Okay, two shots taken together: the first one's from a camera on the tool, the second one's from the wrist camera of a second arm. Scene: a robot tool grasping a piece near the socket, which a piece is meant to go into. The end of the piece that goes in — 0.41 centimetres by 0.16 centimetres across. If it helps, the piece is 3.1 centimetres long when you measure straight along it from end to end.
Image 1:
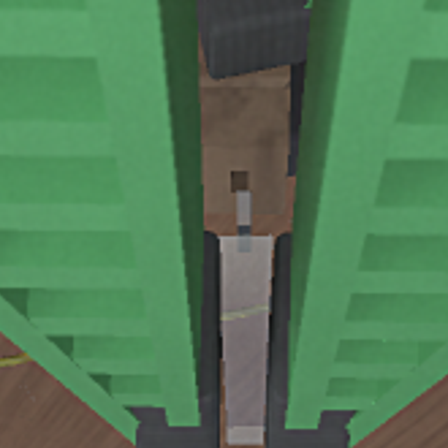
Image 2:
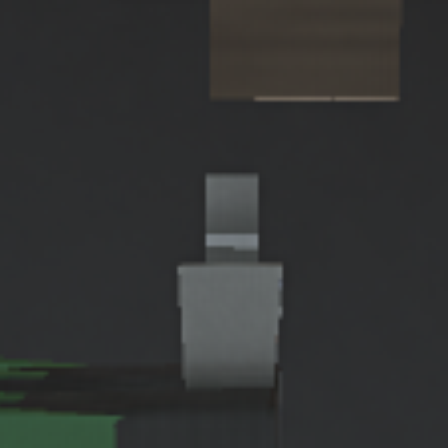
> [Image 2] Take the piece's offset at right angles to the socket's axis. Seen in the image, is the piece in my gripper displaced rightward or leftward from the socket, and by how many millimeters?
Leftward, 6 mm
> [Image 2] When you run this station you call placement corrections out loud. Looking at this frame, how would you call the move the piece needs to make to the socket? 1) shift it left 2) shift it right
2
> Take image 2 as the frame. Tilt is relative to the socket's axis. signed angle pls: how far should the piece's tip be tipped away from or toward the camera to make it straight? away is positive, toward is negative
-2°
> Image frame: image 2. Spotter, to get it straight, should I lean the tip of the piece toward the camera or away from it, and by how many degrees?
Toward the camera, 2°
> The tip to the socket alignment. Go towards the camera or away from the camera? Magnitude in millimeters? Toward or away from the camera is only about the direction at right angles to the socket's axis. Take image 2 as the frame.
away, 1 mm
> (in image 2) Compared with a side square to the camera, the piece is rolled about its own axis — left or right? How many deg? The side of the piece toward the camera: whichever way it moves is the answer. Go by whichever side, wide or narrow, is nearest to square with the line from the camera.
Hard to tell from this view: somewhere between 27° left and 10° right. A closer look or another angle would help.
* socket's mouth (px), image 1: [239, 182]
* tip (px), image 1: [243, 200]
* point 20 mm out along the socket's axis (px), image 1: [235, 327]
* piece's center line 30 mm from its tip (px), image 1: [245, 431]
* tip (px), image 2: [232, 175]
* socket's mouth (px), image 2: [304, 99]
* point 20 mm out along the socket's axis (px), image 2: [300, 347]
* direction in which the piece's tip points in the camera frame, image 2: [0.01, -1.00, -0.08]
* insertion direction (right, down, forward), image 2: [0.01, -0.99, -0.11]
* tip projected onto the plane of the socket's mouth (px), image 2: [233, 99]
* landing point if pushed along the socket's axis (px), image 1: [245, 155]
